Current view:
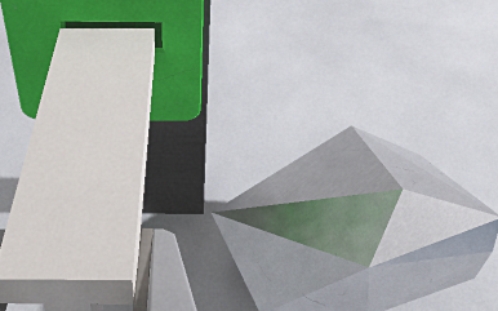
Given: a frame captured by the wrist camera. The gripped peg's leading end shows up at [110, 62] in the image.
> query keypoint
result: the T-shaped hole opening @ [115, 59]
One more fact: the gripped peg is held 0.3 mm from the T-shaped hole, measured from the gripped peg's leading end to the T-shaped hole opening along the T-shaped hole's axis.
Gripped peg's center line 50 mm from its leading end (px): [78, 256]
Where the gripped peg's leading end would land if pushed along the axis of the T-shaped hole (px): [110, 61]
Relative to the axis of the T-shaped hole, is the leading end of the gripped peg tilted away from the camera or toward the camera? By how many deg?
0 degrees
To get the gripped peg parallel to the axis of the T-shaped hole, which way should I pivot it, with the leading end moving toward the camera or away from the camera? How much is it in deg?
0 degrees
